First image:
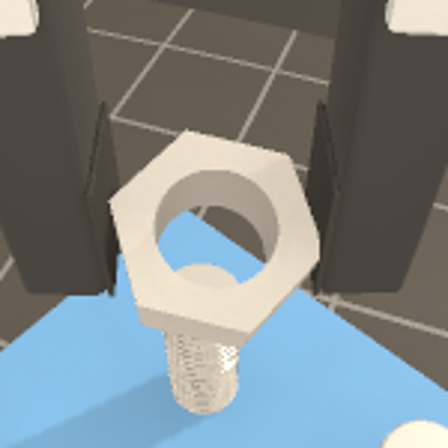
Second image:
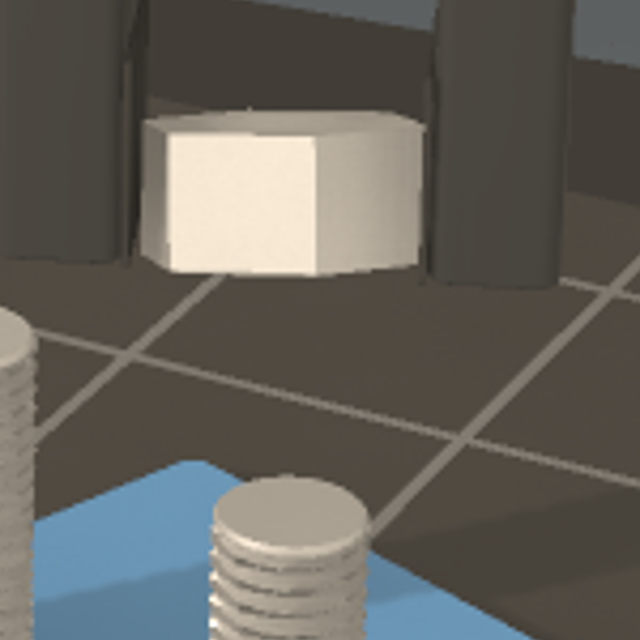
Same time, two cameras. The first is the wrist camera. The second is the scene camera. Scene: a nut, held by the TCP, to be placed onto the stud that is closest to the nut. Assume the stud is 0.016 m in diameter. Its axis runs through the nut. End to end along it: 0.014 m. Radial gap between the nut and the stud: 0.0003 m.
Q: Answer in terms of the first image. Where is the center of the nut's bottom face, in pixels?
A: [211, 256]

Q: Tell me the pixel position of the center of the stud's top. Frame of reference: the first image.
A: [200, 295]

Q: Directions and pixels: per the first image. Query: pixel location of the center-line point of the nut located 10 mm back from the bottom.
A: [215, 235]

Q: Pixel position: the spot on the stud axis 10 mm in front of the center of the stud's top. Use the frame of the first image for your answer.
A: [199, 264]

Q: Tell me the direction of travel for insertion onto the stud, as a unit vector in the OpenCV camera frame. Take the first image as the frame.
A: [0.01, 0.65, 0.76]

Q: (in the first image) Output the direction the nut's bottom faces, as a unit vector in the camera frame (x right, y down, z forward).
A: [-0.05, 0.36, 0.93]

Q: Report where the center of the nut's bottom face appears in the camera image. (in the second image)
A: [282, 259]

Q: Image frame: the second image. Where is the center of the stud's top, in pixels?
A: [290, 511]

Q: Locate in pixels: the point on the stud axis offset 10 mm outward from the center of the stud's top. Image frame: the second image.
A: [293, 422]

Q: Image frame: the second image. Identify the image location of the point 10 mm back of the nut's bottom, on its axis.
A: [281, 159]

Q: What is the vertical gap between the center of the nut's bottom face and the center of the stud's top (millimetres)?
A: 23.7 mm

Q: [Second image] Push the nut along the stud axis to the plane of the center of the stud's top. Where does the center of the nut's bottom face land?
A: [276, 470]

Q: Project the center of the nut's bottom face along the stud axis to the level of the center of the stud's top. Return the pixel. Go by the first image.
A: [211, 333]

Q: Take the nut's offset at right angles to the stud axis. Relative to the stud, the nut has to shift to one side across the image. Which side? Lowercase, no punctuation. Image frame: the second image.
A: right

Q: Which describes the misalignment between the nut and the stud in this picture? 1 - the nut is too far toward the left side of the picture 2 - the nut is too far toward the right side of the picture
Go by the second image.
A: 1

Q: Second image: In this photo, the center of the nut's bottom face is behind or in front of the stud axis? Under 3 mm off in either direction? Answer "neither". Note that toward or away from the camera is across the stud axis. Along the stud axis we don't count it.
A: Behind

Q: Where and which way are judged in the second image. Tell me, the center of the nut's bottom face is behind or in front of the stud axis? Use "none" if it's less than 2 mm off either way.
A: Behind

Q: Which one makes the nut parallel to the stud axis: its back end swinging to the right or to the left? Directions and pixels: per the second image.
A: Right

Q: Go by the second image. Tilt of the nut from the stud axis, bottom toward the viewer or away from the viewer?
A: Toward

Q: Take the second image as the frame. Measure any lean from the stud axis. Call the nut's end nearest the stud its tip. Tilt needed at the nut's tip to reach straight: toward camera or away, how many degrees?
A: Away, 20°

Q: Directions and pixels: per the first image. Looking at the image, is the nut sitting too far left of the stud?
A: No

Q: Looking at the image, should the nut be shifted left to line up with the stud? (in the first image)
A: Yes

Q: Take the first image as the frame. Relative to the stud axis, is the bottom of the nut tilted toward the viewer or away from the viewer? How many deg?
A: Away, 20°

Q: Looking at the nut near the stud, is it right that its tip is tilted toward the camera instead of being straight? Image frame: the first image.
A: No
